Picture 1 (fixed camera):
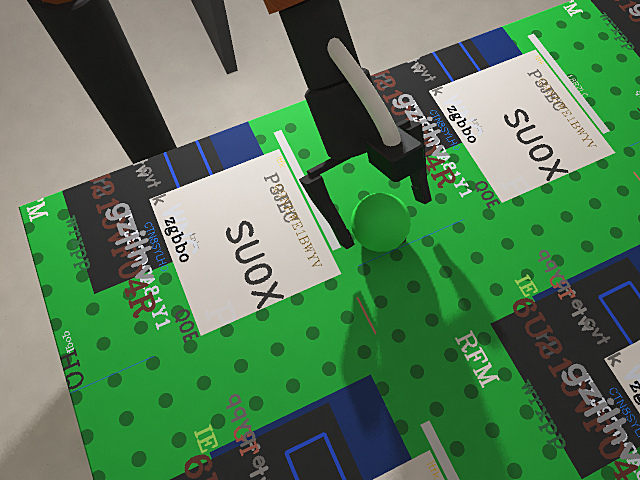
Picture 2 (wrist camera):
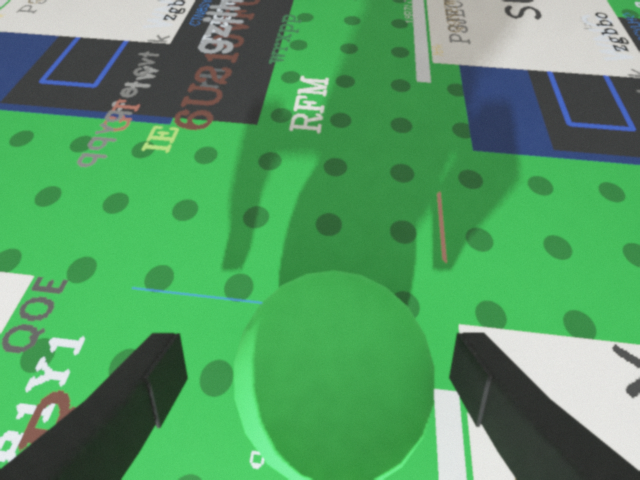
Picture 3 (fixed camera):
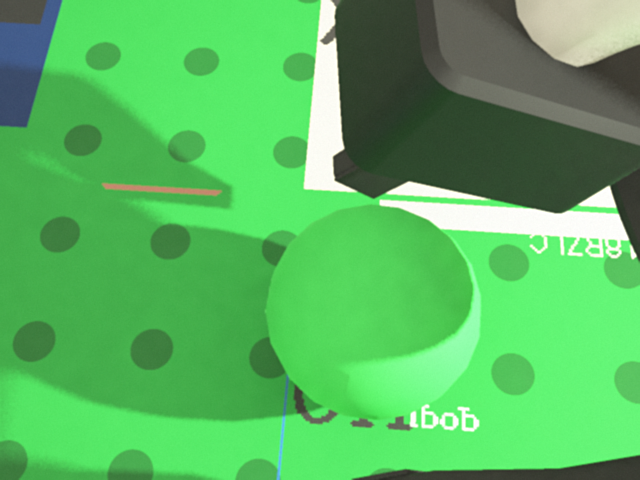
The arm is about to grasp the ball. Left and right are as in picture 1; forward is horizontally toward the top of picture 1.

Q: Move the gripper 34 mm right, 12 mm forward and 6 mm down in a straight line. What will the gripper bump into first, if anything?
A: The ball
